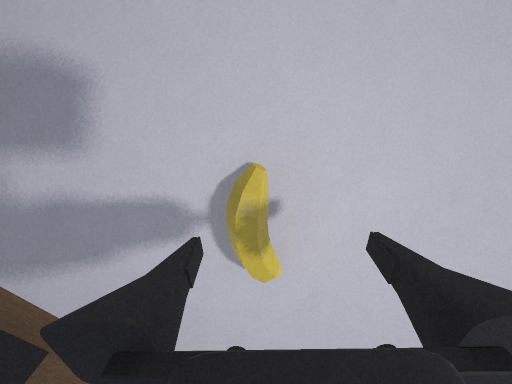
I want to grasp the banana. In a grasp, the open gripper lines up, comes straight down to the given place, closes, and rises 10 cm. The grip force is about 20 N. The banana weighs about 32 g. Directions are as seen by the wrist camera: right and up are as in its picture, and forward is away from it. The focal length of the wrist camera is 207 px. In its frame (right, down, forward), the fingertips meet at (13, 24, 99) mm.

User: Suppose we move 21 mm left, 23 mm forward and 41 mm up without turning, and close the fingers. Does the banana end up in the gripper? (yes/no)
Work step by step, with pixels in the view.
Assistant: Open fingertips: (177, 165) and (311, 160)
Their height above the table: 7 mm
Way in: clear.
The fingers overlap it by 4 mm from their tips.
They only catch its edge, so the first finger pushes it aside.
Answer: no
